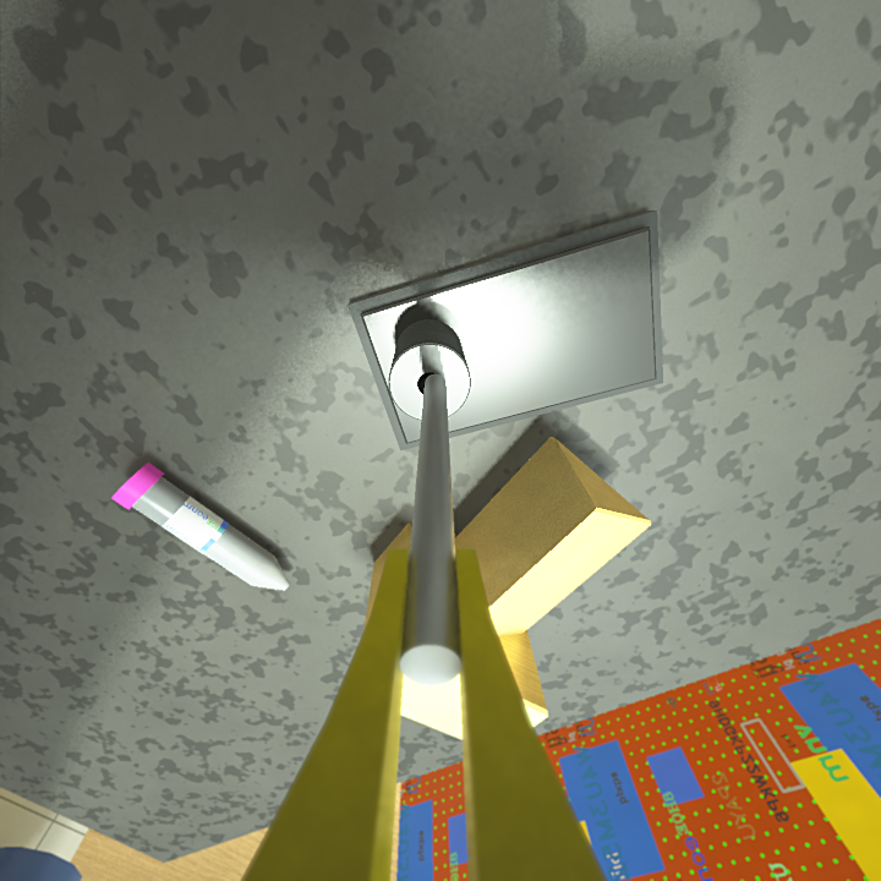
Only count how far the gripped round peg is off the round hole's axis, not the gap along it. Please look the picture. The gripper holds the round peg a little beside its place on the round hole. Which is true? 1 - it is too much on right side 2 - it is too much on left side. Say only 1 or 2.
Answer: 1

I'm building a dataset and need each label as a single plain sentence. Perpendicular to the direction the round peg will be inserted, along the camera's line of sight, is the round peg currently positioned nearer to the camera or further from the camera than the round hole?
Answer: It is positioned nearer to the camera.

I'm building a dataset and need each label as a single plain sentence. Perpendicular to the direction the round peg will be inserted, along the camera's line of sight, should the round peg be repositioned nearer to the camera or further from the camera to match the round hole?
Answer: It should be repositioned further from the camera.

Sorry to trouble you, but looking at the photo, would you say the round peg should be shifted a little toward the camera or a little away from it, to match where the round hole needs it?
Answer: away
